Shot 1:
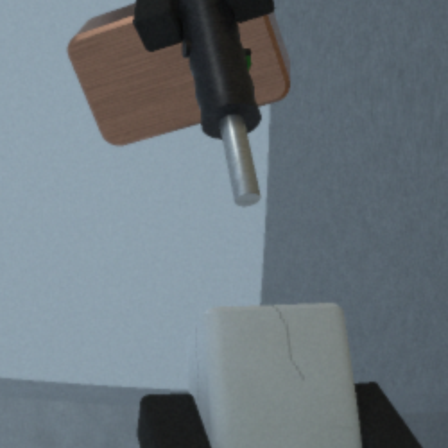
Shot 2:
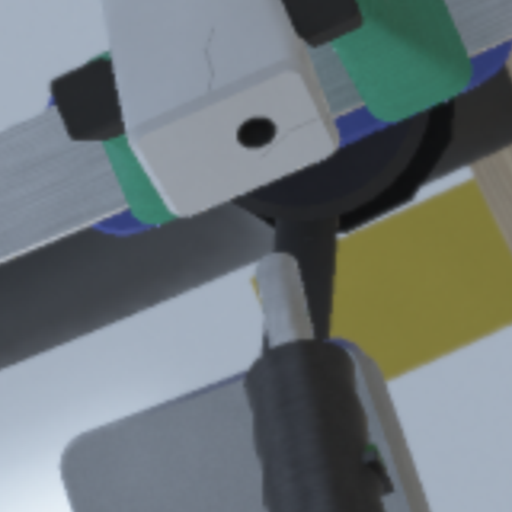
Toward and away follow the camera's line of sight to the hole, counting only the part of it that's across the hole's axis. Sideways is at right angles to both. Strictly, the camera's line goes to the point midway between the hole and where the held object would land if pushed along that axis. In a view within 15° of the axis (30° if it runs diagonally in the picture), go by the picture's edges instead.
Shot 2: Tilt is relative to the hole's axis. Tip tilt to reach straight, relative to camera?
3° toward the camera.

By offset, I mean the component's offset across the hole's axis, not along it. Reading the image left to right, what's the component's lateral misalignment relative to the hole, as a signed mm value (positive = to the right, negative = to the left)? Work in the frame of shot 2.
-1.8 mm

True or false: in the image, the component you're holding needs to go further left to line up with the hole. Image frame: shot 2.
False

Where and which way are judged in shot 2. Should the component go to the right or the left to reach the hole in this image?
The right

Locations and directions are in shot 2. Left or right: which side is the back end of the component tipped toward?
Left
